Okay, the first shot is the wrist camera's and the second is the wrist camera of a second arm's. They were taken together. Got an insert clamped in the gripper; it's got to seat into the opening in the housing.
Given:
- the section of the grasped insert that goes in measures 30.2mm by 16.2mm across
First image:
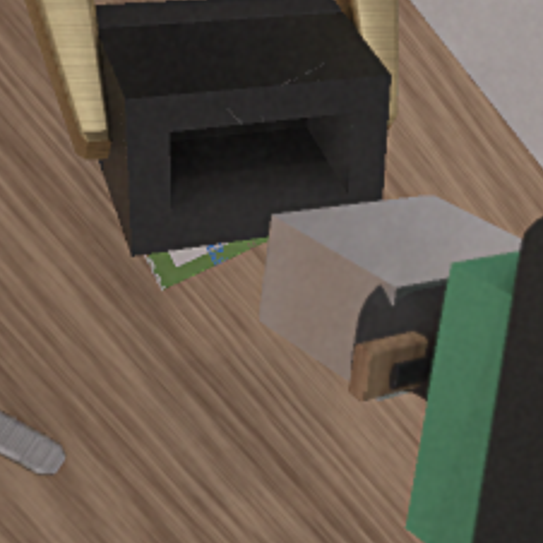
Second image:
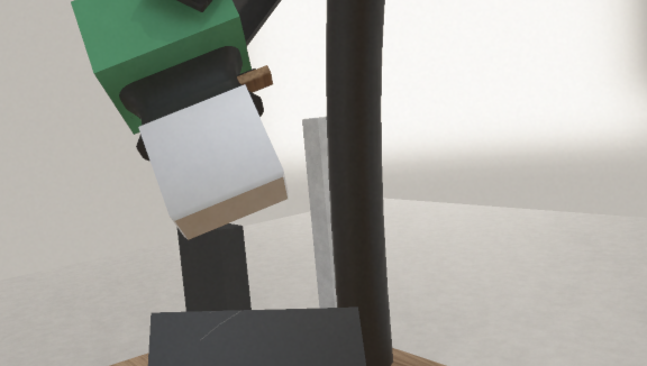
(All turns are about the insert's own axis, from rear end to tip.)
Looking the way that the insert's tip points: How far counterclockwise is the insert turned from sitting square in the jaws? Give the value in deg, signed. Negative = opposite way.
-16.5

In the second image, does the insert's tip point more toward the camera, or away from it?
toward

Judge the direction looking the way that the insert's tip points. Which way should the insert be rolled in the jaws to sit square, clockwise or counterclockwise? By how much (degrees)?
16.5° counterclockwise

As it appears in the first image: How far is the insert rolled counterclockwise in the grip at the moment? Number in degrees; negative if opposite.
-16.5

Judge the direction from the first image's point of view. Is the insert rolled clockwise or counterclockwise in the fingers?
clockwise
